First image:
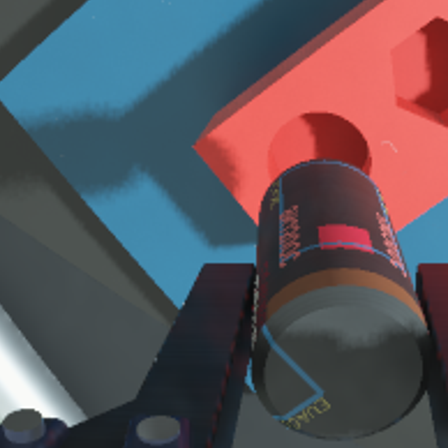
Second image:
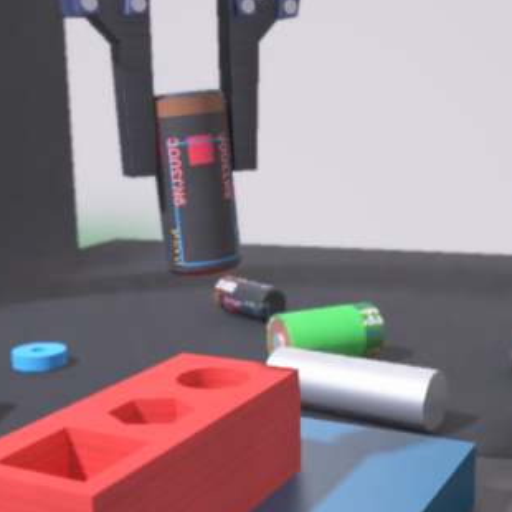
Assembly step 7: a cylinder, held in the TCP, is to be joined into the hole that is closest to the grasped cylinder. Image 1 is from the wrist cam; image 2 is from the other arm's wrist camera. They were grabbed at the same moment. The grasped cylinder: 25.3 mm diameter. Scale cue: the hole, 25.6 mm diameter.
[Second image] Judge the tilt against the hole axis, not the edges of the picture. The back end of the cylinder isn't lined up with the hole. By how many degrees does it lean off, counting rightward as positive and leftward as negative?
-4°
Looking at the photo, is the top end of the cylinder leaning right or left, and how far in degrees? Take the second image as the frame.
Left, 4°
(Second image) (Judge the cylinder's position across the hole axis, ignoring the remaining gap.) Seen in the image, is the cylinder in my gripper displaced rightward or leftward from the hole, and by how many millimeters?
Leftward, 1.5 mm
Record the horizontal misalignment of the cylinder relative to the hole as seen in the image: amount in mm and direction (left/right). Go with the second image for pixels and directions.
1.5 mm left
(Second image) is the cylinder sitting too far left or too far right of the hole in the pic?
too far left
